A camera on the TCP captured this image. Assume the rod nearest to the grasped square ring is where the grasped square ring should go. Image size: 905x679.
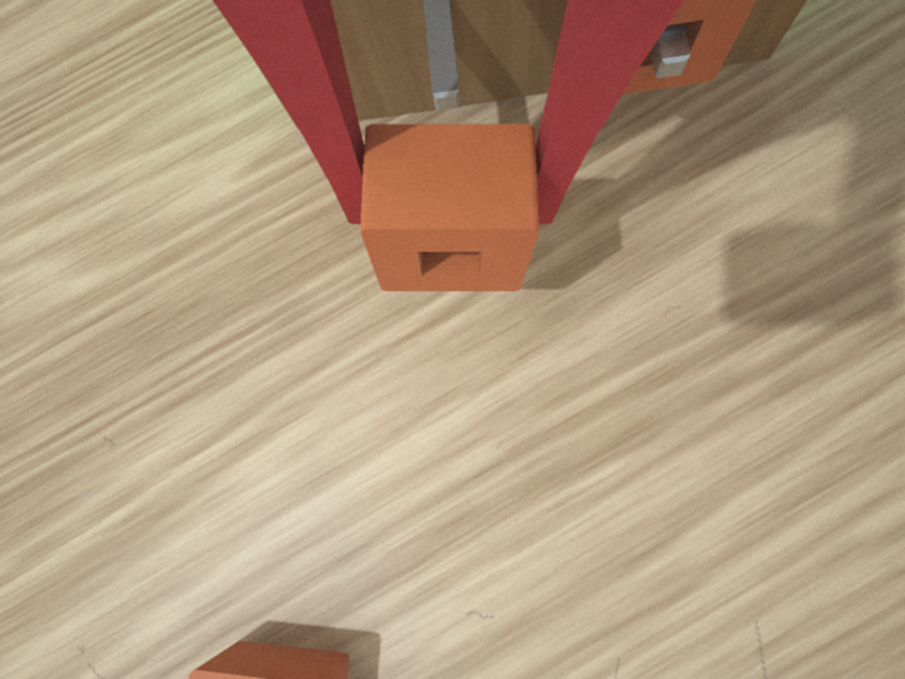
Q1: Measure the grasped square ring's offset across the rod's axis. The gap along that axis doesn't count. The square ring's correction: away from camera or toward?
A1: Away from the camera.

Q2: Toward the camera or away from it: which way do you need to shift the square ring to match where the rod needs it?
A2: Away

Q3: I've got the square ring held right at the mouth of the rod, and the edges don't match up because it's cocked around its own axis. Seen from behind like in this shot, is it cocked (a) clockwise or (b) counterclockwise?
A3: a

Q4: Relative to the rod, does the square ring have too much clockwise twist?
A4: Yes.

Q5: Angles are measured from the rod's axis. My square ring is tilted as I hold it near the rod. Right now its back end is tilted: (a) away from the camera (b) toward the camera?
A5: b

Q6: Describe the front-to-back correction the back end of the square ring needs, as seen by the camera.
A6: Leaning away from the camera

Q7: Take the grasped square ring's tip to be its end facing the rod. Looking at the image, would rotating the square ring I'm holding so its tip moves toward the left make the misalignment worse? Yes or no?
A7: No

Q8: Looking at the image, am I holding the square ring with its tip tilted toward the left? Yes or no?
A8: No

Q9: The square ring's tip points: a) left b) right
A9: b

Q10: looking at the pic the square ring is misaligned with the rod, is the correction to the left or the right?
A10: to the right

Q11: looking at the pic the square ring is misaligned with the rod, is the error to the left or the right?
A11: to the left

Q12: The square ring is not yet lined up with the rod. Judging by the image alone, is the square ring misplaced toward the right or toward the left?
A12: Toward the left
